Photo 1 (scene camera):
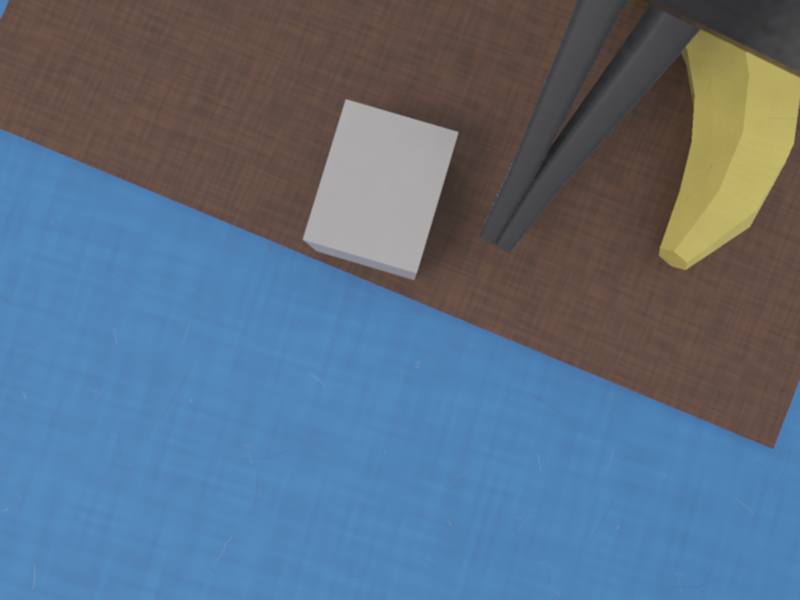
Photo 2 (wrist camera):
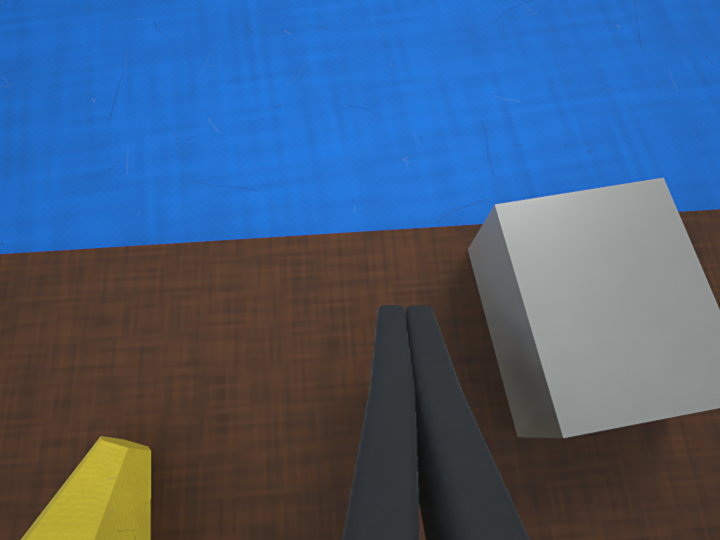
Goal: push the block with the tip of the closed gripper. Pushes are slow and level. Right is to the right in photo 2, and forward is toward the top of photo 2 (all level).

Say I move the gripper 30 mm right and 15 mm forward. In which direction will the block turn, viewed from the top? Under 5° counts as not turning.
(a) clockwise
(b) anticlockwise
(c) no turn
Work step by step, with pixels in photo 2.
The push goes from (403, 341) to (531, 276).
In photo 2, it goes mostly right.
The center of mass is at (588, 311).
The push's line passes above the center of mass.
Pushing right, above the center of mass, turns it clockwise.
Answer: a

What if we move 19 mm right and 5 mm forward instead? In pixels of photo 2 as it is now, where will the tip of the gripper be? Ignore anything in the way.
(484, 321)
